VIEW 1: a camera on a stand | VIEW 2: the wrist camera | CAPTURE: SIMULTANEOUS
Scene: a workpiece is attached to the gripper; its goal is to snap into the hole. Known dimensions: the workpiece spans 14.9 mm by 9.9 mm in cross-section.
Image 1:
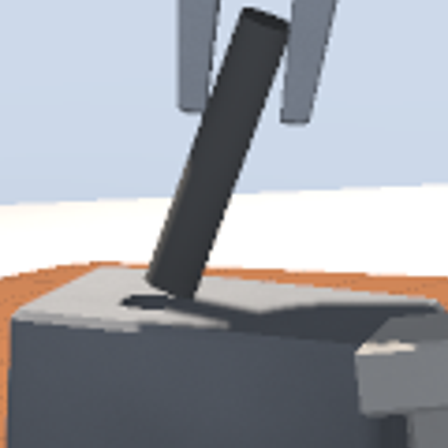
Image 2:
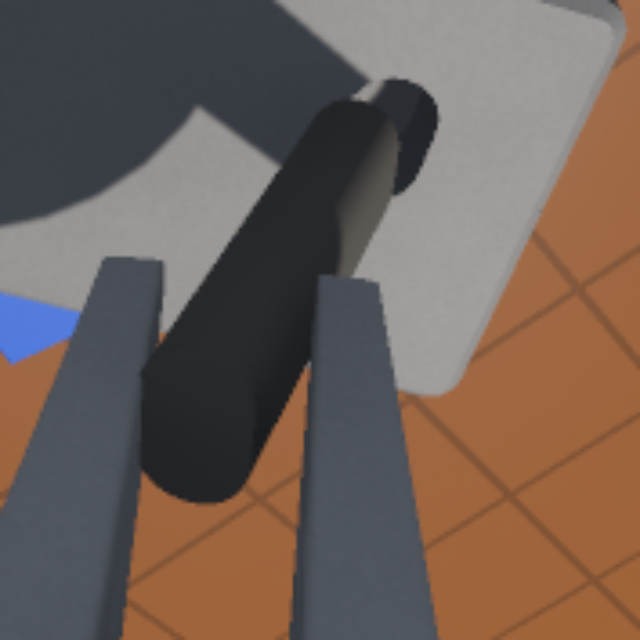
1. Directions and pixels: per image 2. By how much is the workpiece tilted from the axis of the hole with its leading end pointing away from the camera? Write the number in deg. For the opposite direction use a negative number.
7
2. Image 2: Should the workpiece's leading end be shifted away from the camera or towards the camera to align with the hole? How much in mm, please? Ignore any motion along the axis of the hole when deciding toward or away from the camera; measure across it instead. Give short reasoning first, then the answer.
Image 2: leading end at (350, 163), hole at (383, 141)
Image 1: leading end at (170, 284), hole at (150, 301)
Let g be the gap along the axis, d the offset away from image 2's camera, and s the offset to the right in image 2
s ≈ -3.7 mm
In image 2 it looks 1.9 mm out along the axis: 0.48 g + 0.88 d + 0.02 s = 1.9
In image 1 it looks 3.4 mm out along the axis: 0.98 g + 0.18 d - 0.03 s = 3.4
Solving: g = 3.3 mm, d = 0.5 mm
Answer: towards, 0.5 mm
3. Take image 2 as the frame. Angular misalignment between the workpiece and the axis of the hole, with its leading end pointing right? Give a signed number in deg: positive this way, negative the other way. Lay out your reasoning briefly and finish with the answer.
Leading end at (350, 163)
50 mm back along its center line: (201, 414)
If it were straight, that would be at (380, 470)
The difference has a component of 169.7 px left
At about 12.44 px/mm, that's 169.7 / 12.44 = 13.6 mm
Its back end leans asin(13.6 / 50) = 16° that way, so its leading end points right
Answer: 16
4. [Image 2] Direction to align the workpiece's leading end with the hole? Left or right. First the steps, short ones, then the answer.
Leading end at (350, 163), hole at (383, 141)
Gap along the axis ≈ 3.3 mm
Pushed straight in, it lands at (349, 148)
Its miss has a component of 34.5 px left
Scale that way ≈ 9.23 px/mm
Offset = 34.5 / 9.23 = 3.7 mm
Answer: right
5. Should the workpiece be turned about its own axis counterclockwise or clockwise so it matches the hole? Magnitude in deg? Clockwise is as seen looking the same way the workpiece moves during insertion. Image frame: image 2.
clockwise, 13 degrees
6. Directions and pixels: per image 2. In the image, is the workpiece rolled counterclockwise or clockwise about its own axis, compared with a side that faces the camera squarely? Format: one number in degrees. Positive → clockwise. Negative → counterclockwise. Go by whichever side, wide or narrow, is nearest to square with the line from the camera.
-21
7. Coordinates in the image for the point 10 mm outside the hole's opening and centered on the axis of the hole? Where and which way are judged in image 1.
(152, 247)
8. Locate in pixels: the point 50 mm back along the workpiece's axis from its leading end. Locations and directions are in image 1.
(263, 30)
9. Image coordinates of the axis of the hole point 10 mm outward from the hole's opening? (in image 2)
(389, 187)
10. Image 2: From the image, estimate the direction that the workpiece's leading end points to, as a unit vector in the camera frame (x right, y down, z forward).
[0.30, -0.50, 0.81]
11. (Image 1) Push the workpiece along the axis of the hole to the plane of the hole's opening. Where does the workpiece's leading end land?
(170, 301)
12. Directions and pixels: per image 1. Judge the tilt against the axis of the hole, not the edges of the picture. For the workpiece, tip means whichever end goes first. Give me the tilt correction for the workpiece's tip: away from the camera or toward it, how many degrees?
Toward the camera, 4°
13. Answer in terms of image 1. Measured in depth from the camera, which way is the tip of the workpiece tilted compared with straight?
Away from the camera
